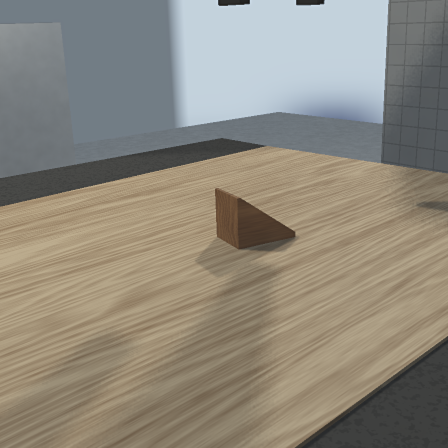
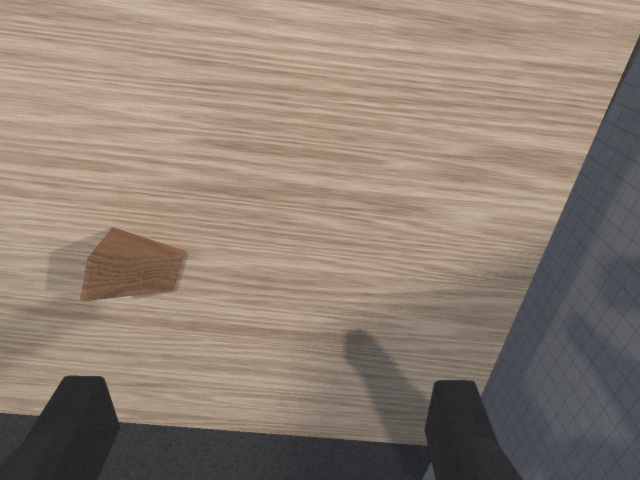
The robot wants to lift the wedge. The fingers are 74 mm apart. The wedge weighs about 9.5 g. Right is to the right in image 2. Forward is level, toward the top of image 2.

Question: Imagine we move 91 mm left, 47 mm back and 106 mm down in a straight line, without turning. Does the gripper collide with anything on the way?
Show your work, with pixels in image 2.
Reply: Path of the gripper's tip: (271, 404) to (109, 291)
Height above the table: 127 mm to 22 mm
Nothing is in the way.
Answer: No.
